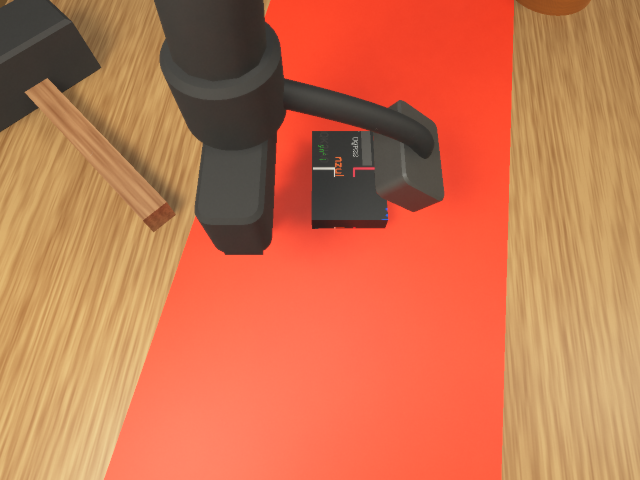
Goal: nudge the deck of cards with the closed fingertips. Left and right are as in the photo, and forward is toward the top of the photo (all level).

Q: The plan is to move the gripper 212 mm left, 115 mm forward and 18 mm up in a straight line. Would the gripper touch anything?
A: Yes.
